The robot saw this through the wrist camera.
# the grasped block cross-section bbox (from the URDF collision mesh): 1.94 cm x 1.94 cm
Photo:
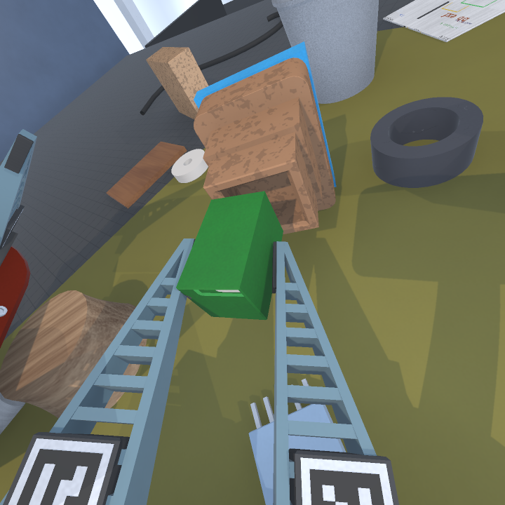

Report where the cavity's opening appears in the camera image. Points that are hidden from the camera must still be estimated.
(264, 209)

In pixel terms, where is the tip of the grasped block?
(248, 215)

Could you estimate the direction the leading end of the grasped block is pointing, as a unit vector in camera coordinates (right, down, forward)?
[0.20, -0.82, 0.53]

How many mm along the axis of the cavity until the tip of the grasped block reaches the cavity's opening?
3.0 mm

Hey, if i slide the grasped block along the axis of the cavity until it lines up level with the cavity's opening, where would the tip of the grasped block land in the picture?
(249, 208)

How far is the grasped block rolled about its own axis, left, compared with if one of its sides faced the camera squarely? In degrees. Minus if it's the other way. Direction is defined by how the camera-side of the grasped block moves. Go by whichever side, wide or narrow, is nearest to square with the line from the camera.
34

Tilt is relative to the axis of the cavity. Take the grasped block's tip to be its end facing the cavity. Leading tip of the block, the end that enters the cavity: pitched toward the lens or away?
Toward the lens

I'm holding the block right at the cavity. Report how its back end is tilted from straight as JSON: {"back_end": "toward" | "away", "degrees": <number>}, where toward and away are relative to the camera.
{"back_end": "away", "degrees": 2}

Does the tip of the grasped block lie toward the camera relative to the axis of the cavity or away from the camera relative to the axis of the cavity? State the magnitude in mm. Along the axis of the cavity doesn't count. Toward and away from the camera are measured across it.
0.4 mm away

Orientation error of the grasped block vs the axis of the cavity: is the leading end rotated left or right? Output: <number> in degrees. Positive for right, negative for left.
7

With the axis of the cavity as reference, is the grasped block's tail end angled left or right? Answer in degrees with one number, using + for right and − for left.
-7

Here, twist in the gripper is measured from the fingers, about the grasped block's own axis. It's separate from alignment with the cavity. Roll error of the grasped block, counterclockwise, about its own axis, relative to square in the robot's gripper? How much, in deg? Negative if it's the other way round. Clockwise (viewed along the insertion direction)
22
